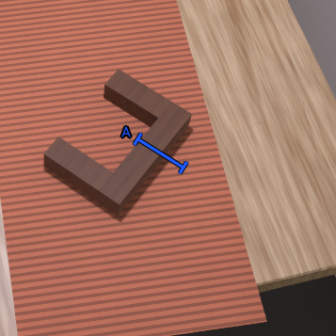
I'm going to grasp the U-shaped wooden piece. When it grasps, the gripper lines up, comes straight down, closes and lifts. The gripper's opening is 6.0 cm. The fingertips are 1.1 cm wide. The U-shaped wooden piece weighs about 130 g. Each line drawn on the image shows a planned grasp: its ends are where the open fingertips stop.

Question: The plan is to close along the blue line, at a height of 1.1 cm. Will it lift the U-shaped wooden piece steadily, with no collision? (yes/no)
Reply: yes
